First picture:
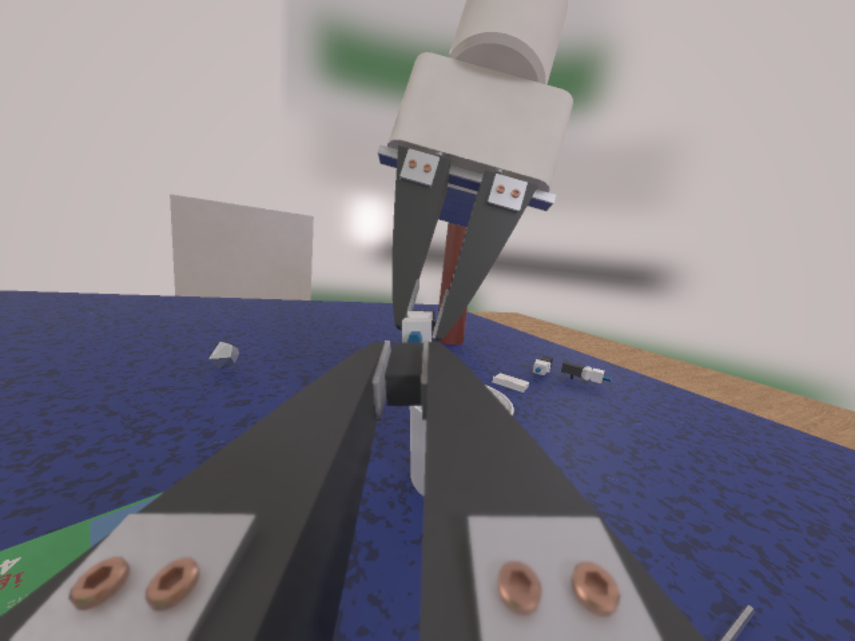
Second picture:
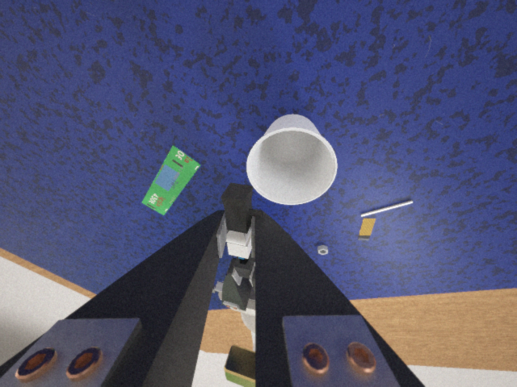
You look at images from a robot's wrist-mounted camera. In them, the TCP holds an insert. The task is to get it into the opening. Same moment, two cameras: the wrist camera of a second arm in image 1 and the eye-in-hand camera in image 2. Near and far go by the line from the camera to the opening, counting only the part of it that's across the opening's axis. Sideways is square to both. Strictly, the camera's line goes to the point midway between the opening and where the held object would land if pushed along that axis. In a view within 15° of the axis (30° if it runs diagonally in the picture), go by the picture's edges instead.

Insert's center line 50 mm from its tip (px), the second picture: [238, 201]
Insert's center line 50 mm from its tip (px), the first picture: [422, 322]
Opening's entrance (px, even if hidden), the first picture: [409, 356]
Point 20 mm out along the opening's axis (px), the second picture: [239, 248]
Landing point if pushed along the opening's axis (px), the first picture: [412, 353]
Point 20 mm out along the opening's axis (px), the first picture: [412, 335]
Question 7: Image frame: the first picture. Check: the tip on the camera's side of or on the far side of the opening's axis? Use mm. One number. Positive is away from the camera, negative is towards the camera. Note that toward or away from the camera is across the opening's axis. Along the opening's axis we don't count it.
-1.5
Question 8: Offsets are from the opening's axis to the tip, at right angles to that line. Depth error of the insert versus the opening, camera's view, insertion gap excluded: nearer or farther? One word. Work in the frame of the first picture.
nearer
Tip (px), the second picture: [242, 255]
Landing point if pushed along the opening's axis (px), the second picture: [244, 261]
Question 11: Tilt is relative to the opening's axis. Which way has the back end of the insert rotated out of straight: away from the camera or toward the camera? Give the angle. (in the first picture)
Away from the camera, 13°
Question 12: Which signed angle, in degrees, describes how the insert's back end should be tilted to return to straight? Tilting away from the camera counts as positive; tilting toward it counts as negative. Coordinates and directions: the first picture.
-13°
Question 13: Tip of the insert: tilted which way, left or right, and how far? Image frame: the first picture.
5° to the left
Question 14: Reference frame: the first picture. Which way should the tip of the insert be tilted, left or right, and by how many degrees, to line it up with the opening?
Right, 5 degrees
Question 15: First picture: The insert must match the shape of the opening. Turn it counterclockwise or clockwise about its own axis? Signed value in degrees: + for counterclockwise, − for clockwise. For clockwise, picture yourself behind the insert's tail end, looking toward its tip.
-1
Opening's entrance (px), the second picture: [243, 259]
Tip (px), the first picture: [413, 341]
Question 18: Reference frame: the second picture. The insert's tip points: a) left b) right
a
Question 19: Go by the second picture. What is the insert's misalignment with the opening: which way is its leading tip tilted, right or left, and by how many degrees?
Left, 11 degrees
